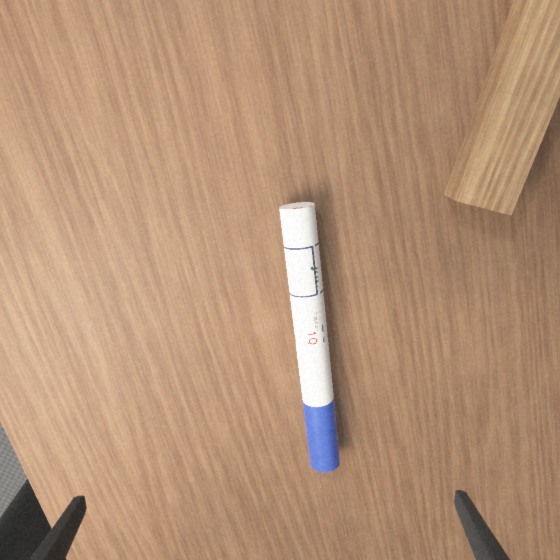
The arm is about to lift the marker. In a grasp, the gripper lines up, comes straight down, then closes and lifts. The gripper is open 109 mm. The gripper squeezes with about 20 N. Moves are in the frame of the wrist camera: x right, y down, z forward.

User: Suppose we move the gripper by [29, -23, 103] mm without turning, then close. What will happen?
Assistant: It's held firmly, and lifts cleanly.

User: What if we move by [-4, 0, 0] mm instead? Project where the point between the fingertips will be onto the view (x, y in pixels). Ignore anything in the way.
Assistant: [256, 500]

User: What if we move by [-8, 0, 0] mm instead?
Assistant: [241, 499]
